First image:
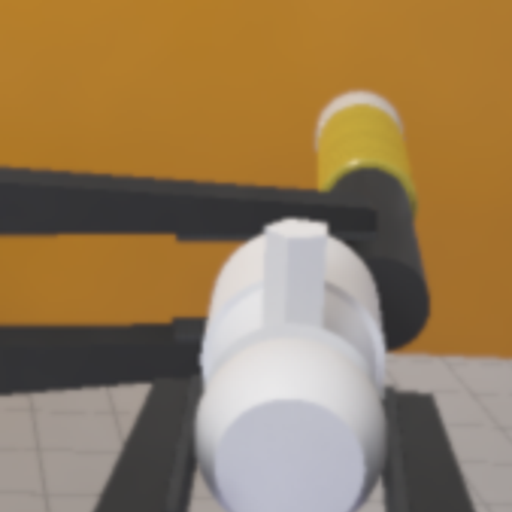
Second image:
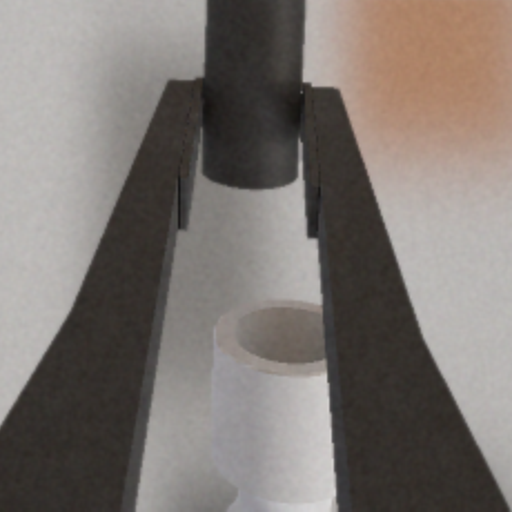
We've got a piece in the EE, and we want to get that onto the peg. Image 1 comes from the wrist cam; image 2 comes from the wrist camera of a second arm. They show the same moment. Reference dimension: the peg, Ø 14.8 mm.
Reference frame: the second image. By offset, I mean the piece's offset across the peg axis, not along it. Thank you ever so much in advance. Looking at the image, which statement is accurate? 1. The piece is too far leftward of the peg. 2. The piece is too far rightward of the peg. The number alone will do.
2
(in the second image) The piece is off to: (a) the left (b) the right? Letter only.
b
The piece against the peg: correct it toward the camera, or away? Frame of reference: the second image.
away
